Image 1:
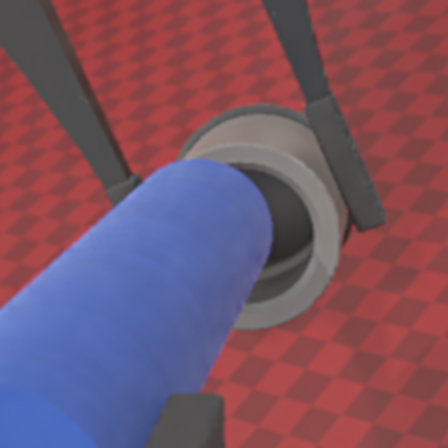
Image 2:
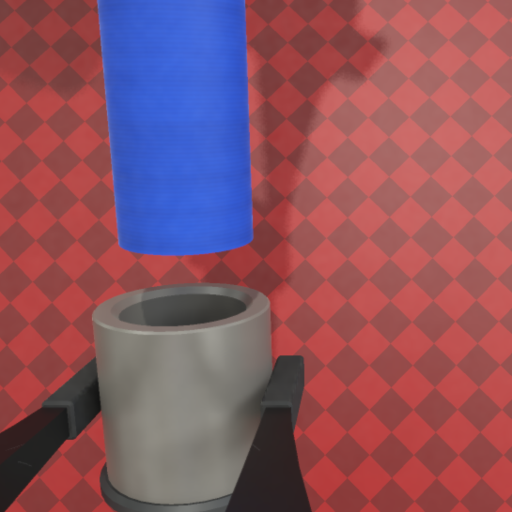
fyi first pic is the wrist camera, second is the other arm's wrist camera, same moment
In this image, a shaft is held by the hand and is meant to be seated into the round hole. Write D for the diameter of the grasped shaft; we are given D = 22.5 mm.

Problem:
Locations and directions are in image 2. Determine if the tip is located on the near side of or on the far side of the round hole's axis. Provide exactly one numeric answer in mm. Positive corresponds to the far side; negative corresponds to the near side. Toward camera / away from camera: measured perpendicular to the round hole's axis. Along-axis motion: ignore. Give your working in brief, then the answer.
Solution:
Image 2: tip at (187, 239), round hole at (183, 304)
Image 1: tip at (200, 230), round hole at (244, 238)
Let g be the gap along the axis, d the offset away from image 2's camera, and s the offset to the right in image 2
s ≈ 1.4 mm
In image 2 it looks 11.2 mm out along the axis: 0.96 g + 0.28 d = 11.2
In image 1 it looks -6.7 mm across the axis (right is positive): 0.9 d - 0.44 s = -6.7
Solving: g = 13.6 mm, d = -6.8 mm
So: -6.8
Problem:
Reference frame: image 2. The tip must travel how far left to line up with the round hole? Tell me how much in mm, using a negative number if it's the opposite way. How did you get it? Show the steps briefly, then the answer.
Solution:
Tip at (187, 239), round hole at (183, 304)
Gap along the axis ≈ 13.6 mm
Pushed straight in, it lands at (192, 314)
Its miss has a component of 7.9 px right
Scale that way ≈ 5.67 px/mm
Offset = 7.9 / 5.67 = 1.4 mm
So: 1.4
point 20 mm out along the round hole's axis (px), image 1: (230, 268)
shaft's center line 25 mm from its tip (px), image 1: (172, 267)
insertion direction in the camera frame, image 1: [-0.01, -0.24, 0.97]
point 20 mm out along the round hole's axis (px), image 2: (176, 198)
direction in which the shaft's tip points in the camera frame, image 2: [-0.01, 0.96, 0.26]
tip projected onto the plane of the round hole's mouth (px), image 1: (211, 211)
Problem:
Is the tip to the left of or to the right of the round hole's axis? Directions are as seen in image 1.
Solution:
left
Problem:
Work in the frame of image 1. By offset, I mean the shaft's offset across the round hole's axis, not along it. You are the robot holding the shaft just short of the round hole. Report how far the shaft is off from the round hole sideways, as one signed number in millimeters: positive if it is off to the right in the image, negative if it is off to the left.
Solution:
-5.3 mm
